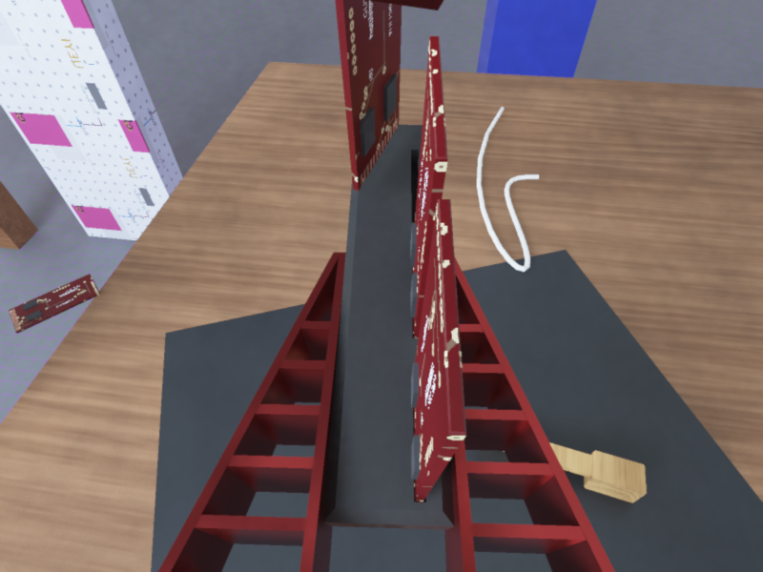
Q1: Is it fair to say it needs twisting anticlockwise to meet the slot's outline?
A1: Yes

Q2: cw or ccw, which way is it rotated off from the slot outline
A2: cw

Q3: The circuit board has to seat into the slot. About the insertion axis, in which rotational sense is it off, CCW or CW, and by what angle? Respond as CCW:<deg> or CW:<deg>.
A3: CW:21.8

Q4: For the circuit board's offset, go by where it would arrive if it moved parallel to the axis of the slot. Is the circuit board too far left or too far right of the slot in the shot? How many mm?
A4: Left, 11.2 mm

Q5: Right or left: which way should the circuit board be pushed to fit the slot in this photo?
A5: It should be pushed to the right.

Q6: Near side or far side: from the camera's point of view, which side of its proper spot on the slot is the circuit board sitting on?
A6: Far side
